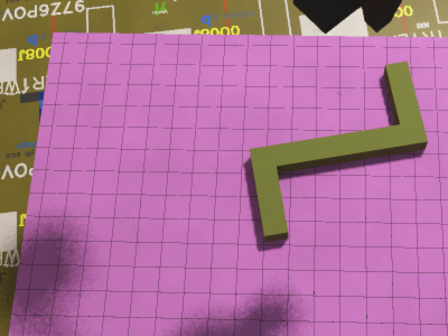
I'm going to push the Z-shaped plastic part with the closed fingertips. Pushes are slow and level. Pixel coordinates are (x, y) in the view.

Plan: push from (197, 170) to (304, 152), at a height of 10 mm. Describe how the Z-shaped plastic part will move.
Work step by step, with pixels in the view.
In the view, it goes mostly right.
The center of mass is at (338, 149).
The push's line passes through the center of mass.
Pushing right, through the center of mass, slides it with almost no turn.
Answer: It slides along with almost no turn.
